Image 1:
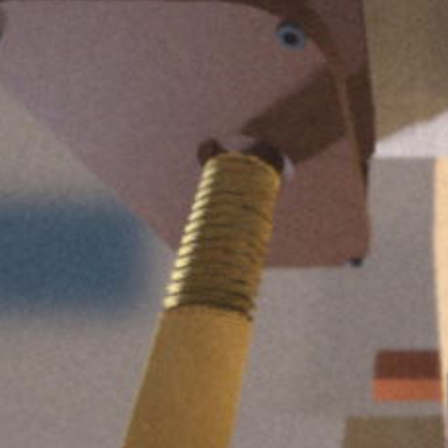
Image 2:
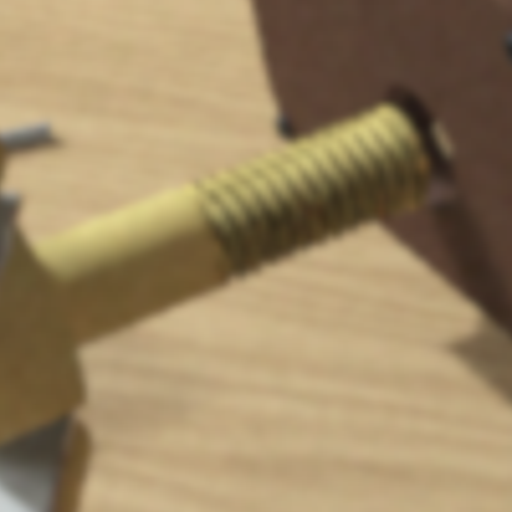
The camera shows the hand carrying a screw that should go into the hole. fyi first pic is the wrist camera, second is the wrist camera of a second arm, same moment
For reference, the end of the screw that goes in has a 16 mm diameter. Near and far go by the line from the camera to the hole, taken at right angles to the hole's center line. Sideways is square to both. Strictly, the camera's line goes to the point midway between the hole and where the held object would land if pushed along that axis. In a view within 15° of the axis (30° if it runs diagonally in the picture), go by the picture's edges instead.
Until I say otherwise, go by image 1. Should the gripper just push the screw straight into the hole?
Yes. It's lined up and straight, so guide it straight in.
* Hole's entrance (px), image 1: (246, 164)
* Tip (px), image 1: (243, 174)
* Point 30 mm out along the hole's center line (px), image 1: (216, 289)
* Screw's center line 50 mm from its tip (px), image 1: (184, 417)
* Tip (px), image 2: (405, 155)
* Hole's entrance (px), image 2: (419, 148)
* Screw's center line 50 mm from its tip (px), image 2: (90, 283)
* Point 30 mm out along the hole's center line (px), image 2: (239, 221)
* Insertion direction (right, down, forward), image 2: [0.79, -0.37, 0.48]
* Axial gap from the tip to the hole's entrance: 2.7 mm
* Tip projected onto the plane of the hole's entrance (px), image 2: (420, 148)
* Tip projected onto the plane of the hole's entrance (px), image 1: (246, 164)
